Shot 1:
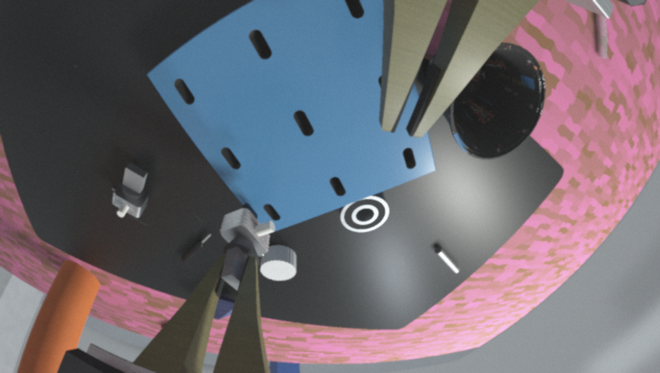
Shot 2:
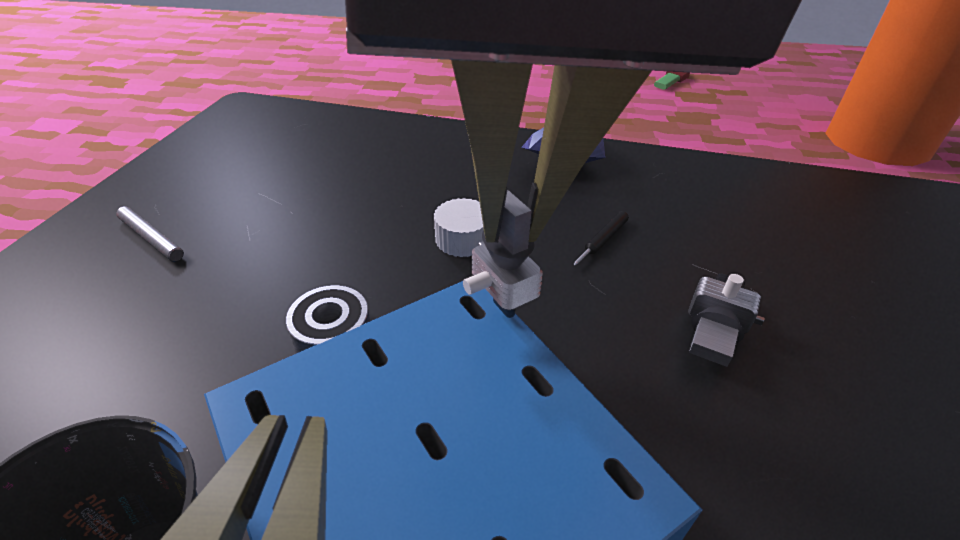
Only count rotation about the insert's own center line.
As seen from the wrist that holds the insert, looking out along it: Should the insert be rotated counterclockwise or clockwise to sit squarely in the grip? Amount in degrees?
24 degrees clockwise
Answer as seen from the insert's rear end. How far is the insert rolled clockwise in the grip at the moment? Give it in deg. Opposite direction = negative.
-24
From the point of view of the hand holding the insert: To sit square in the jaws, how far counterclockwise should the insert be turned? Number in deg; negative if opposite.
-24
